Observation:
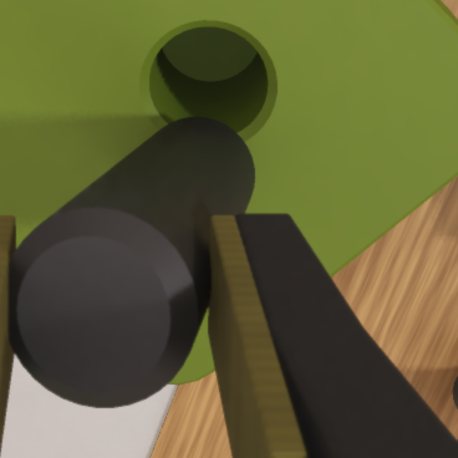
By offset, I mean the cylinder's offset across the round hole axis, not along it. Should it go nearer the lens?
Yes
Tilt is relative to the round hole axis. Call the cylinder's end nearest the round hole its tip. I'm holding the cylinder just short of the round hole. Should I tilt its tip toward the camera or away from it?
Toward the camera.
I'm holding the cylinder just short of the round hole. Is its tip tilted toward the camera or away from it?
Away from the camera.
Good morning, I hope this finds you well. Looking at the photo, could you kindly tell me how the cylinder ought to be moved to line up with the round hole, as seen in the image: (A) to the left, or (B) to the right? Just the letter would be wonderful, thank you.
B
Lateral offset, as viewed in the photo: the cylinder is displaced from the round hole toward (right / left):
Left
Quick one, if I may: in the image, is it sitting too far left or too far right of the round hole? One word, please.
left
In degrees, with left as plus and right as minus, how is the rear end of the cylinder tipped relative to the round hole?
+6°
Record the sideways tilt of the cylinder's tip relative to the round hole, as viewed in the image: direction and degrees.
Right, 6°
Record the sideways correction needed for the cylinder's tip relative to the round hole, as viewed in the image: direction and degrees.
Left, 6°
